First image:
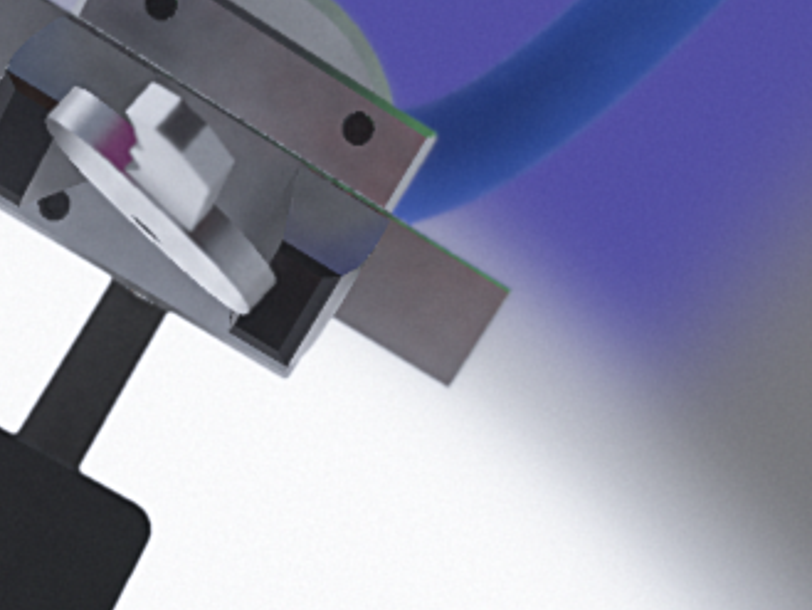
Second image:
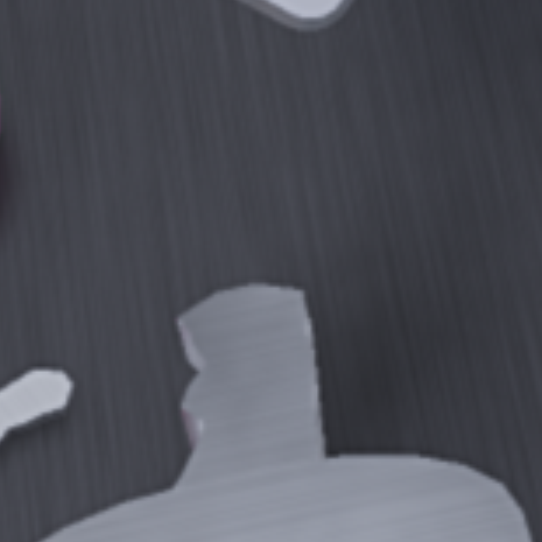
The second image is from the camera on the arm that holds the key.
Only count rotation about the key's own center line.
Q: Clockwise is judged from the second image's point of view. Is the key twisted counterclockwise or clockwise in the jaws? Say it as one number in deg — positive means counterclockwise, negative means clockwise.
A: 12.3
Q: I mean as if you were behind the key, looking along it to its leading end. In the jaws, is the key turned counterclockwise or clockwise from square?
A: counterclockwise
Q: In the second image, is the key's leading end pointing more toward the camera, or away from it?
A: away
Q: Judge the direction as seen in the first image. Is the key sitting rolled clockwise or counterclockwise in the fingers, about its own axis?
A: clockwise
